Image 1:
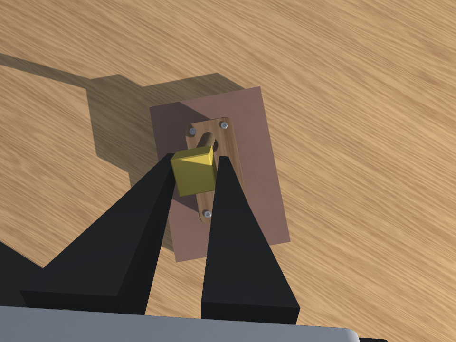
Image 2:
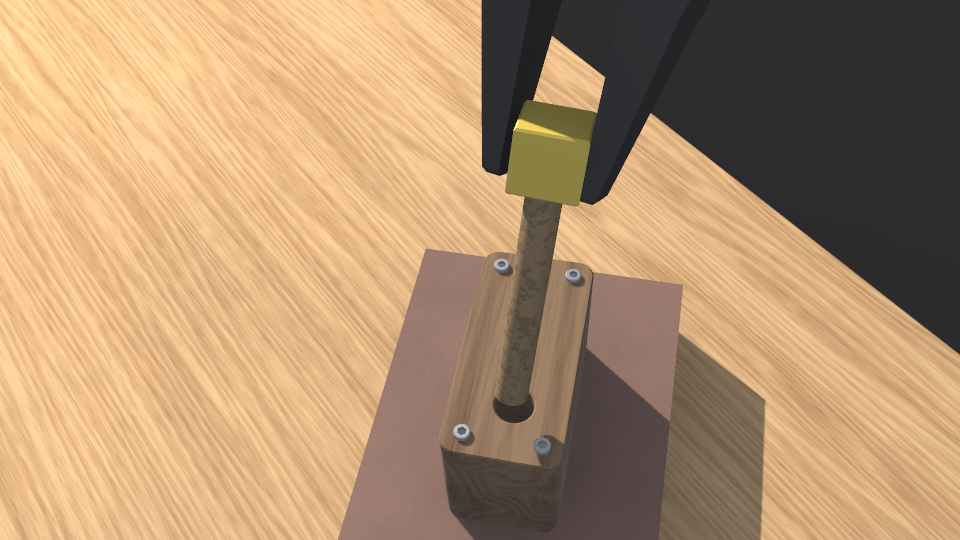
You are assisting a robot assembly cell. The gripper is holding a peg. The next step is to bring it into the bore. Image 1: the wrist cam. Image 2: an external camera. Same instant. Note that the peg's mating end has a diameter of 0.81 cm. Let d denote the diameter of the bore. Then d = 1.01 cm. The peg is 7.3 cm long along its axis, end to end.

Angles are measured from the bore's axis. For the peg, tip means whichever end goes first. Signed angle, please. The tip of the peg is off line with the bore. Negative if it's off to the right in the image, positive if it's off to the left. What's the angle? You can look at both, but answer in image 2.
8°
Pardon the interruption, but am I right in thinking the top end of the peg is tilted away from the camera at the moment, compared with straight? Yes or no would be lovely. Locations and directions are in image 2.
Yes
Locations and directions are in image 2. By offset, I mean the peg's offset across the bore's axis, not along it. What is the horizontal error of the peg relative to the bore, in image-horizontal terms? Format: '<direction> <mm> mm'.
left 1 mm
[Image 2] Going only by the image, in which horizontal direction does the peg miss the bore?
Leftward
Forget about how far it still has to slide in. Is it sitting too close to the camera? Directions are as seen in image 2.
Yes
